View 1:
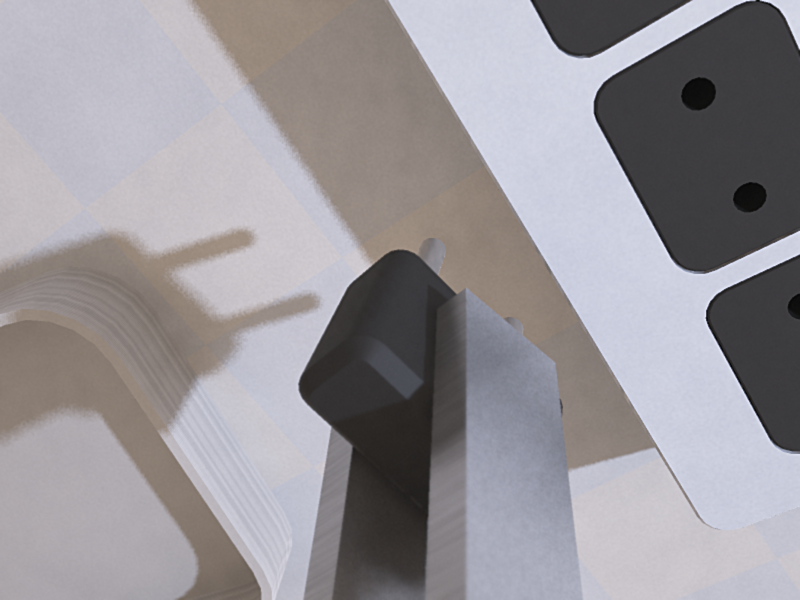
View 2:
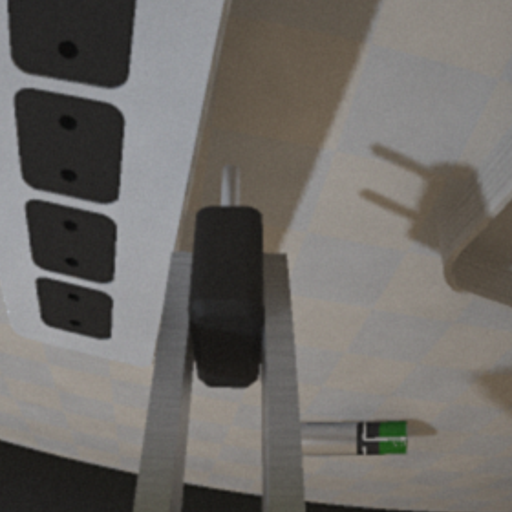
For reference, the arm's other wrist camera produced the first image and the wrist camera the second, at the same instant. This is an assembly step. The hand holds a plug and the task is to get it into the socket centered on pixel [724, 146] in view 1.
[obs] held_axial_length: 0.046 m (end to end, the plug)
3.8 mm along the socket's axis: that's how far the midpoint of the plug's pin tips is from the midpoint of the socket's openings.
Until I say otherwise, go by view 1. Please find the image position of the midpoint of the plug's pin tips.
(472, 288)
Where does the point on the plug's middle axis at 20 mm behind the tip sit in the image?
(455, 352)
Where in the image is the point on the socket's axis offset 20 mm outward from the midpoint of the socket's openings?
(756, 190)
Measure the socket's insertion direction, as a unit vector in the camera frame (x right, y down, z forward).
[0.11, -0.44, 0.89]
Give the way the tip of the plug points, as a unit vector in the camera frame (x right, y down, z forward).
[0.20, -0.49, 0.85]
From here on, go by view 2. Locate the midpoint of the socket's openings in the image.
(68, 150)
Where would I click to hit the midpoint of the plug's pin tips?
(232, 196)
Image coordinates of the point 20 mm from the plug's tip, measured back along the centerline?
(230, 258)
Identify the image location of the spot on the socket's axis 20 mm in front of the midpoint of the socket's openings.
(42, 203)
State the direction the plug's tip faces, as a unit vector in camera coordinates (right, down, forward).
[0.06, -0.77, 0.64]
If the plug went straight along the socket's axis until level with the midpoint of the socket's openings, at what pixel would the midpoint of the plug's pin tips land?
(233, 186)
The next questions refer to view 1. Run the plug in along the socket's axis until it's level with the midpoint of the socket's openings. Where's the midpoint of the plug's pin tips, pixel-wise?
(473, 278)
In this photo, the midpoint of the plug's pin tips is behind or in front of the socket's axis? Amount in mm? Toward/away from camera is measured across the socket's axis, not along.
12.3 mm behind
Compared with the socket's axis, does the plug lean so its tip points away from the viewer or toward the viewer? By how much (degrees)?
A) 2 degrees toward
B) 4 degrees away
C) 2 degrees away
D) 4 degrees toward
A
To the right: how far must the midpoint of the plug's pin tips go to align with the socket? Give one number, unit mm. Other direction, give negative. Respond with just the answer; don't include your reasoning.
43.2
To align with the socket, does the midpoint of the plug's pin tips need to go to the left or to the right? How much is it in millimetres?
43.2 mm right
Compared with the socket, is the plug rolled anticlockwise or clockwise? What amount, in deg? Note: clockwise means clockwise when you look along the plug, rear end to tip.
12 degrees anticlockwise
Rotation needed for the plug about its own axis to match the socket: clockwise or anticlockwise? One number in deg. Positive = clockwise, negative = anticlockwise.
12
